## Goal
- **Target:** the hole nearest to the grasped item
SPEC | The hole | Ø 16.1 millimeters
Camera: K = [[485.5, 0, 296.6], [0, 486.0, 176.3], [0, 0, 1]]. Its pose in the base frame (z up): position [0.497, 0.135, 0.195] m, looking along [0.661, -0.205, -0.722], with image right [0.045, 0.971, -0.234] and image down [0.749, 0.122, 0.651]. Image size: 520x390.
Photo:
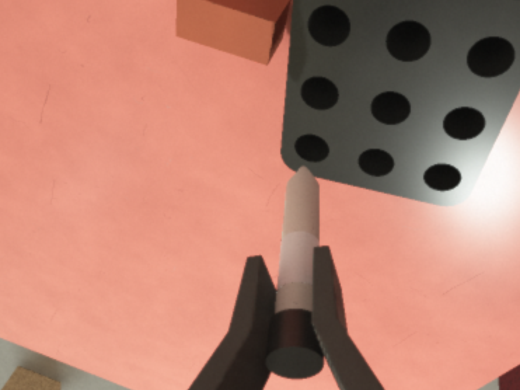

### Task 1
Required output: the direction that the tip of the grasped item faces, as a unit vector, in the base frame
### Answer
[0.07, -0.20, -0.98]
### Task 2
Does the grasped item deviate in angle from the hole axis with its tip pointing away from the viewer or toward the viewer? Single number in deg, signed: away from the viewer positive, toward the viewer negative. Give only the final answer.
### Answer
7
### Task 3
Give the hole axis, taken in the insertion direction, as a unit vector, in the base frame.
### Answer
[0.00, 0.00, -1.00]
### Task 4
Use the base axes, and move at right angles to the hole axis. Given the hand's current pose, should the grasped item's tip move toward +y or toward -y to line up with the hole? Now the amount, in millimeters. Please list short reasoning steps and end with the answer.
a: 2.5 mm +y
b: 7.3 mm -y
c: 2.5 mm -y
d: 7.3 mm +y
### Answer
Move to the right ≈ 0.3 mm, along [0.28, 0.96, 0.00]
Move away from the viewer ≈ 10.1 mm, along [0.96, -0.28, 0.00]
y: 0.3 × 0.96 + 10.1 × -0.28 = -2.5 mm
=> c
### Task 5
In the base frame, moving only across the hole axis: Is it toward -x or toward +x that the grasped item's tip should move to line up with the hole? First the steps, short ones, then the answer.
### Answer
Move to the right ≈ 0.3 mm, along [0.28, 0.96, 0.00]
Move away from the viewer ≈ 10.1 mm, along [0.96, -0.28, 0.00]
x: 0.3 × 0.28 + 10.1 × 0.96 = 9.8 mm
=> +x
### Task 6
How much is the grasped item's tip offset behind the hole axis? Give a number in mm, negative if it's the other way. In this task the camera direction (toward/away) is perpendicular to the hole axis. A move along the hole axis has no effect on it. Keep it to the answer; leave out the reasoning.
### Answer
-10.1
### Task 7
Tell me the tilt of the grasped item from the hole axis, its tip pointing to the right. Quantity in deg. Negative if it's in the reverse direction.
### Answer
-10
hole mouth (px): (311, 148)
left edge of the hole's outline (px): (295, 142)
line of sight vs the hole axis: 40°
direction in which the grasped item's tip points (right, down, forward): [0.04, -0.61, 0.79]
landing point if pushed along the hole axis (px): (317, 131)
